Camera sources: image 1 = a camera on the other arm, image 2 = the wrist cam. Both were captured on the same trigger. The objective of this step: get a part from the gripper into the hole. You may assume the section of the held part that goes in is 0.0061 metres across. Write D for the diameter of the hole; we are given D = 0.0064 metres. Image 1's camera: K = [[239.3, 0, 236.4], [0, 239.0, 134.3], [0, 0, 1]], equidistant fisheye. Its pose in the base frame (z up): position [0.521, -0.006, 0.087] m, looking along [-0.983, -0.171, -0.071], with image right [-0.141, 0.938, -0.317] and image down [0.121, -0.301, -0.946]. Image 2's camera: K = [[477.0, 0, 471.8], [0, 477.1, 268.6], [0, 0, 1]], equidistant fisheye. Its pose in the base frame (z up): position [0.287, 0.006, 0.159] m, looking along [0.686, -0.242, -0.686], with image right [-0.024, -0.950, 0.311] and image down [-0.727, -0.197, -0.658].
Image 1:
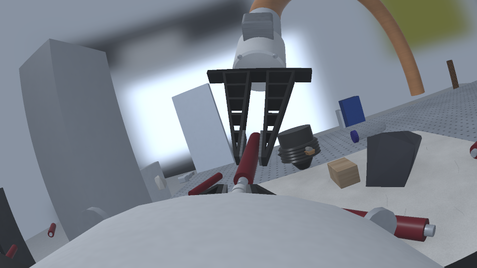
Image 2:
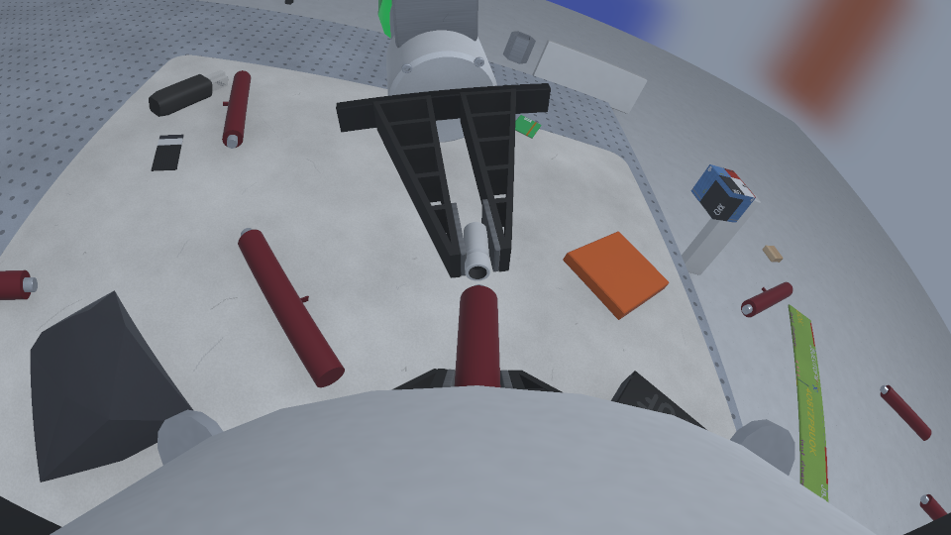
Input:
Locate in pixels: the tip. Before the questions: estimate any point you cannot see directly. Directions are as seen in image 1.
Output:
(241,185)
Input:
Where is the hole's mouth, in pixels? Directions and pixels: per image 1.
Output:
(240,190)
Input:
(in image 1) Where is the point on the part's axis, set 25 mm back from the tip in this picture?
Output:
(247,166)
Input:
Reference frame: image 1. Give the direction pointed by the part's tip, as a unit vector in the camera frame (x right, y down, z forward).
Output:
[-0.18, 0.33, -0.93]
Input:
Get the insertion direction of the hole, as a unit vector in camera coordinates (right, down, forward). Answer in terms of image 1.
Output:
[-0.13, 0.15, -0.98]
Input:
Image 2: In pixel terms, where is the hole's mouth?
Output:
(477,272)
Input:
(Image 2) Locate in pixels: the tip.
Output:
(478,291)
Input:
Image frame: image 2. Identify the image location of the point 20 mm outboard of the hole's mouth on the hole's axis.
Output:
(480,318)
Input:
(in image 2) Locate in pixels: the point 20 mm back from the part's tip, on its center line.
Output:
(478,332)
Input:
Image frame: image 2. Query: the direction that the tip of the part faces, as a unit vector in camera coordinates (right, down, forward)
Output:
[0.02, -0.56, 0.83]
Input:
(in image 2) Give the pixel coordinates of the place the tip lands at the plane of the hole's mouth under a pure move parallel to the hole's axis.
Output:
(477,272)
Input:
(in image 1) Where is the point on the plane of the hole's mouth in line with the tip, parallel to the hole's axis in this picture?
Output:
(240,190)
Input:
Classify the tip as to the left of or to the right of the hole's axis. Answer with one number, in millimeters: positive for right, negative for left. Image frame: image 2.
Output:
0.0
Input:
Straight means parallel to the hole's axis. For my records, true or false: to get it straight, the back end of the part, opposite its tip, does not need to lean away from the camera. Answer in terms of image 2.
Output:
False
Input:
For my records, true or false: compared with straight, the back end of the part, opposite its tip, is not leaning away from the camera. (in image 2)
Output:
True
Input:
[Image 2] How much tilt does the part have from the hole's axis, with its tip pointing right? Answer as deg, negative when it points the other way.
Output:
3
